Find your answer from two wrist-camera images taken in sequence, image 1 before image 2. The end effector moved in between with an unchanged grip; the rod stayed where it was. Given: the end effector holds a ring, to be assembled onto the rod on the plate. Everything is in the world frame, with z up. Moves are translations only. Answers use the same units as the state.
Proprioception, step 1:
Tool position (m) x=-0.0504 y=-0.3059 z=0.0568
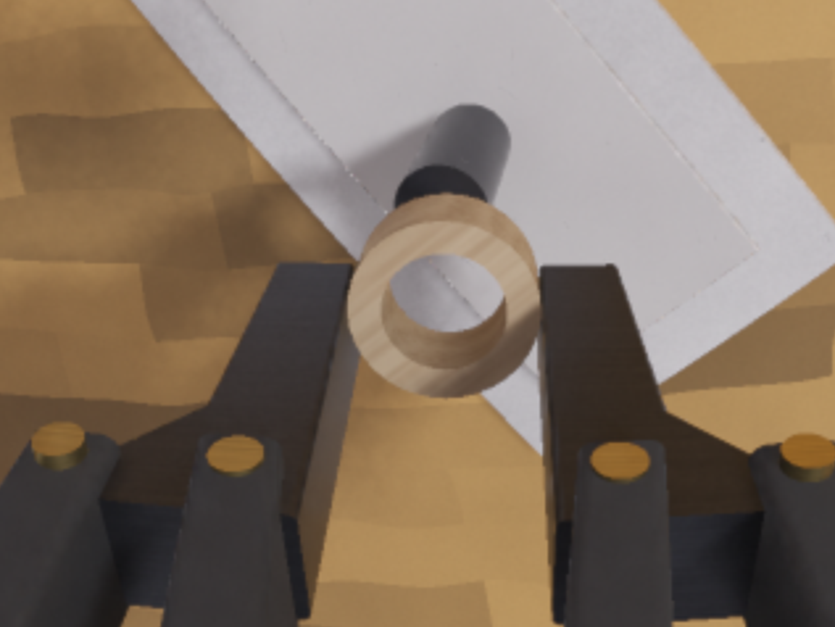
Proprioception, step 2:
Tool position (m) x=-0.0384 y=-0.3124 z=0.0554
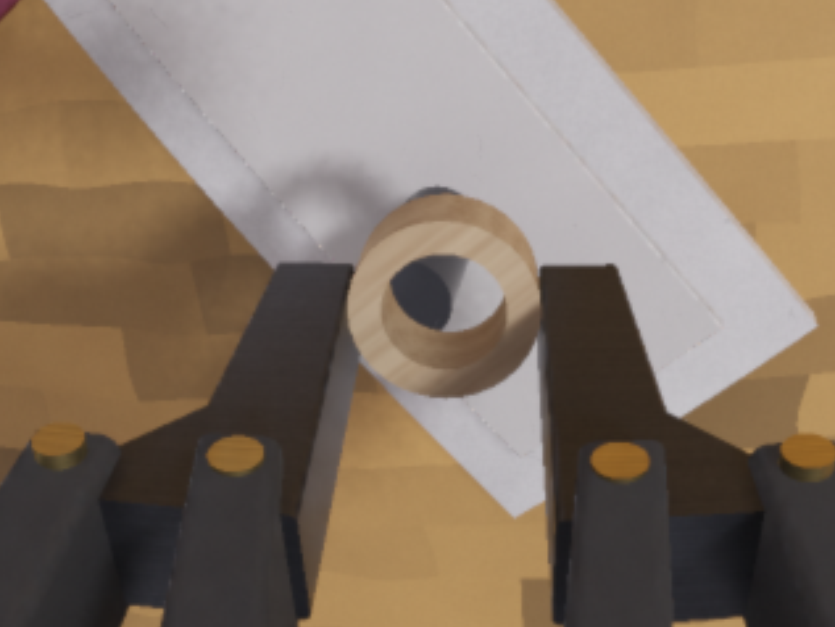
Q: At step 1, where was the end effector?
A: x=-0.0504 y=-0.3059 z=0.0568
